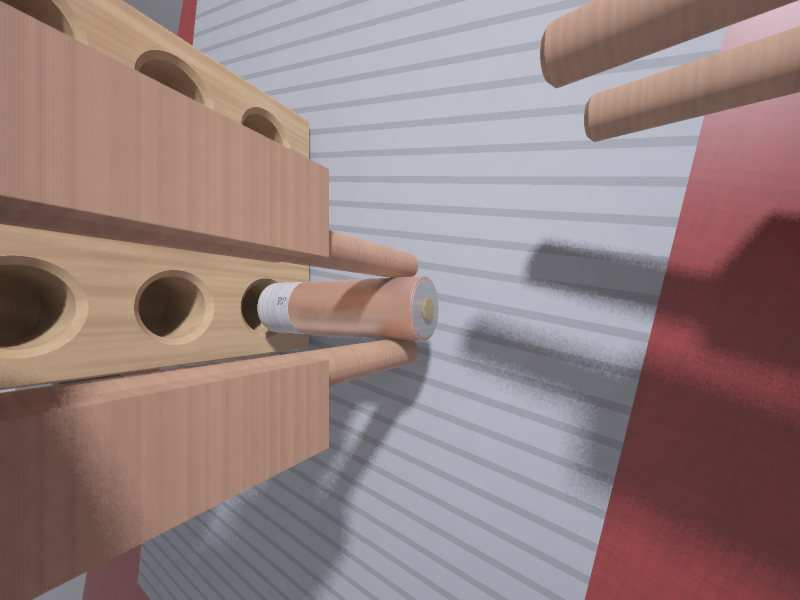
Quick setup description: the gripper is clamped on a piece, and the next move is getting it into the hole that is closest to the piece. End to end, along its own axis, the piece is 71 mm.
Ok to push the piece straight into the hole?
Yes. It's lined up and straight, so push it straight in.
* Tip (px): [278, 307]
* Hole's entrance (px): [267, 307]
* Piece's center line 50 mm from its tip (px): [375, 308]
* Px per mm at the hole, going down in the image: 2.3
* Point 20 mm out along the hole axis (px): [300, 307]
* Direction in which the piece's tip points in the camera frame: [-0.86, -0.01, 0.51]
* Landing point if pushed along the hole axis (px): [267, 307]
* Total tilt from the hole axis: 0 deg
